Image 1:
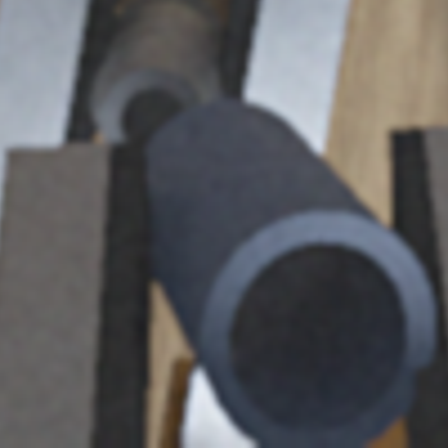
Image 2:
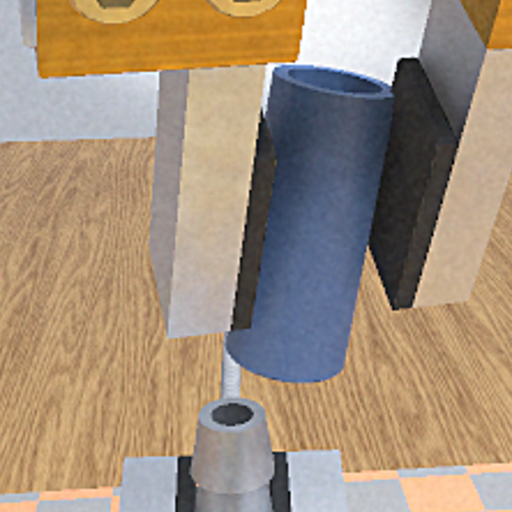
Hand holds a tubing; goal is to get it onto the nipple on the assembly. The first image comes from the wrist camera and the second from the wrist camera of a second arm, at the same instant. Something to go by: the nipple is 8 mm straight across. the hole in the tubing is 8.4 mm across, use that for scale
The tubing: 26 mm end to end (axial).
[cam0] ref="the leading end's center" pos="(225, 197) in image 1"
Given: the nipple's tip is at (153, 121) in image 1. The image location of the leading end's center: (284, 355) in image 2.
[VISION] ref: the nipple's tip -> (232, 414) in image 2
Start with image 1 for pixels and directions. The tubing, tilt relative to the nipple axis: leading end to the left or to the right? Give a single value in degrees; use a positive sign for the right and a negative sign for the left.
-10
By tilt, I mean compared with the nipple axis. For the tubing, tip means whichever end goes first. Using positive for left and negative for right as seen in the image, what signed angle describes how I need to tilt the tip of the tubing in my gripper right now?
-10°
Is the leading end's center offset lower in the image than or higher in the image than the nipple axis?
lower
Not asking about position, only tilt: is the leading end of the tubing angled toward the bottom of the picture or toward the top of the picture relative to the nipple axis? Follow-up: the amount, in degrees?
0°
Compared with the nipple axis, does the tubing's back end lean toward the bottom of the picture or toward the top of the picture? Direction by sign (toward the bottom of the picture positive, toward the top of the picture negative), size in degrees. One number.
0
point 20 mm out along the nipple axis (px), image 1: (136, 209)
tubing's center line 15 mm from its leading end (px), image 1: (275, 270)
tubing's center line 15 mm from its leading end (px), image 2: (313, 199)
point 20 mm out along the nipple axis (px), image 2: (229, 212)
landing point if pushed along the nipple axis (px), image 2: (284, 423)
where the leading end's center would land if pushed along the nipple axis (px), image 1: (226, 167)
